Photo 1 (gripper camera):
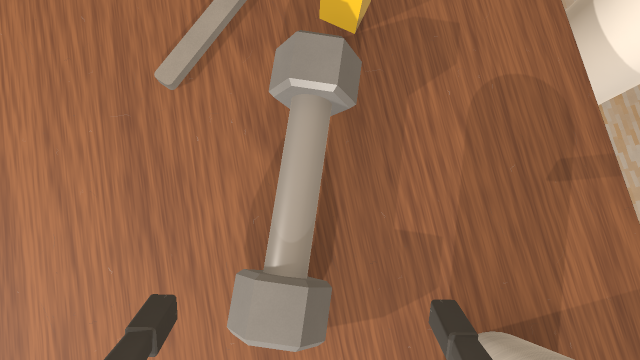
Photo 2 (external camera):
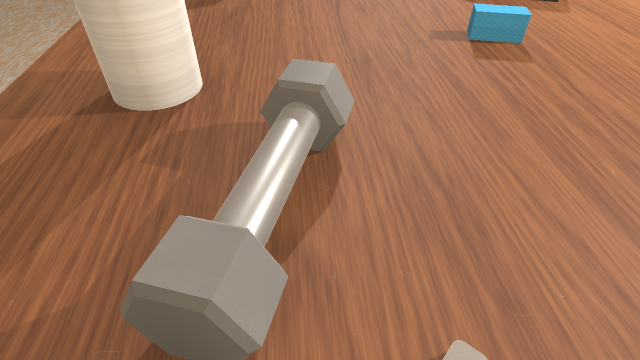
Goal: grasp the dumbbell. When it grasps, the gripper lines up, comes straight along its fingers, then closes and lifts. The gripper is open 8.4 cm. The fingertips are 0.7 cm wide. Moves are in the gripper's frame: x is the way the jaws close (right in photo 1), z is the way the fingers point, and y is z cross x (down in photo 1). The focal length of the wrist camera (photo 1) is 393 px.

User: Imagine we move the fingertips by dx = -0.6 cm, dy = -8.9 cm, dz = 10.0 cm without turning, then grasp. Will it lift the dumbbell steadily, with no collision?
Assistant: No.

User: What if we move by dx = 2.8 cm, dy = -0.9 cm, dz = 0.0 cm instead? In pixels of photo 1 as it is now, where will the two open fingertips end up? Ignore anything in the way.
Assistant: [263, 285] and [516, 290]

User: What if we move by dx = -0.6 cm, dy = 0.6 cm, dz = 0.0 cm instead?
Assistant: [160, 322] and [410, 326]
